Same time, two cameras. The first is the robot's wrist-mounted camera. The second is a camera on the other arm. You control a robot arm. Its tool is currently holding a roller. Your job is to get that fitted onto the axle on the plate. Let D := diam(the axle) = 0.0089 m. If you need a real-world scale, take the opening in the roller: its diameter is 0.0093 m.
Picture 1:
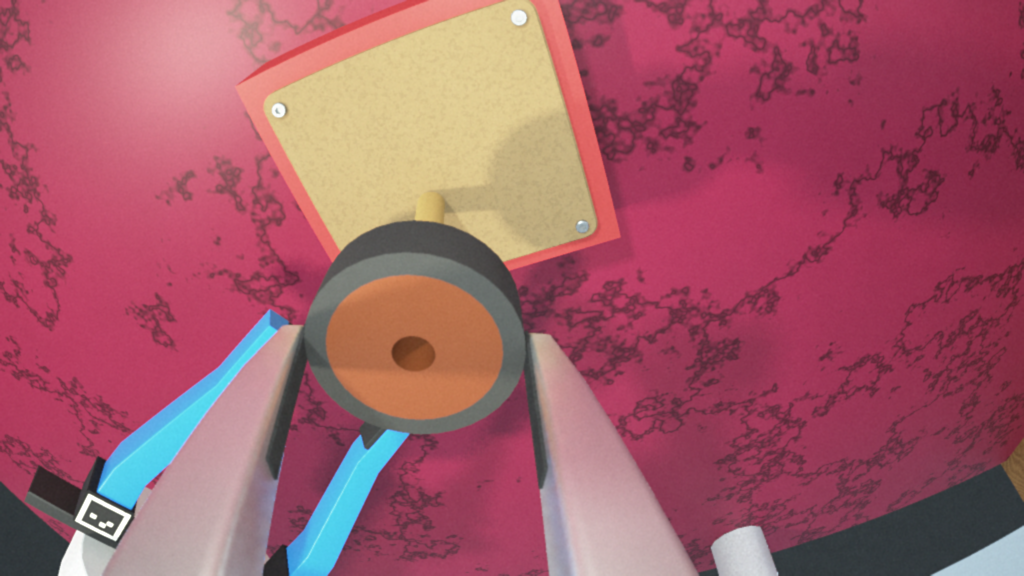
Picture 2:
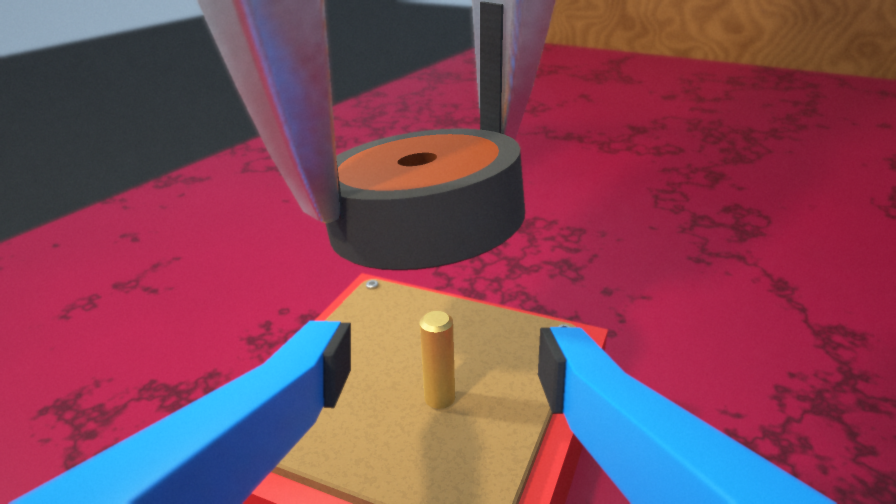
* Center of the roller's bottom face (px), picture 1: x=419, y=312
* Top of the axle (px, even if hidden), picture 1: x=426, y=252
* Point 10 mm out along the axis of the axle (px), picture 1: x=424, y=273
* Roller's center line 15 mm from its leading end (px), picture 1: x=413, y=350
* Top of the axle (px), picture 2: x=436, y=318
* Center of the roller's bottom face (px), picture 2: x=427, y=224
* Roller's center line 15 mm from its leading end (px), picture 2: x=418, y=165
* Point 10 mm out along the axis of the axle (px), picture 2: x=434, y=287
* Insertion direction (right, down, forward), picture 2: [0.03, 0.86, 0.52]
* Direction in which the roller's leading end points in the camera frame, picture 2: [0.13, 0.88, 0.45]
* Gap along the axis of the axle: 27.6 mm
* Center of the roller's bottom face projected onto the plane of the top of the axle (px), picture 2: x=432, y=316
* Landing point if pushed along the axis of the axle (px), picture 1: x=425, y=248
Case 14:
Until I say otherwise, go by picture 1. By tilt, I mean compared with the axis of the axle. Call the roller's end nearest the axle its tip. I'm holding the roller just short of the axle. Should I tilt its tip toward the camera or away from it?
Toward the camera.
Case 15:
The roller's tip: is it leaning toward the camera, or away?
away
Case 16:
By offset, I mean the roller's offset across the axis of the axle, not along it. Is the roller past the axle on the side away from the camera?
No
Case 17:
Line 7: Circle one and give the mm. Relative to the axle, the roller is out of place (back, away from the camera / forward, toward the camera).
Forward, toward the camera, 1.5 mm
